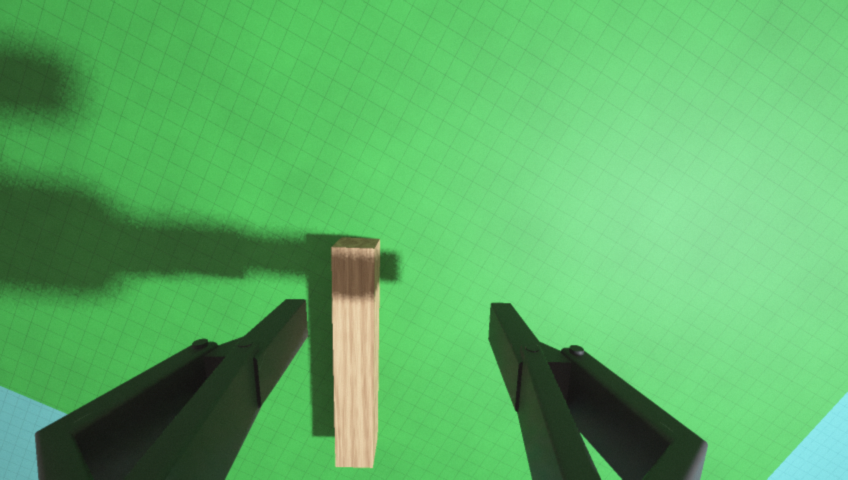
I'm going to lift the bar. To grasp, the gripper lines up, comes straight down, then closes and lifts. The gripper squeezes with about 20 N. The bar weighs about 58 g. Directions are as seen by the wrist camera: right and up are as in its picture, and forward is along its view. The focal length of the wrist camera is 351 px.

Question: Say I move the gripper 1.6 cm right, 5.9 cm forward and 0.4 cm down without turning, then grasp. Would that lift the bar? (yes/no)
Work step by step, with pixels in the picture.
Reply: Open fingertips: (363, 304) and (497, 306)
Their height above the table: 1.0 cm
Way in: a finger hits the bar at (358, 329).
Answer: no
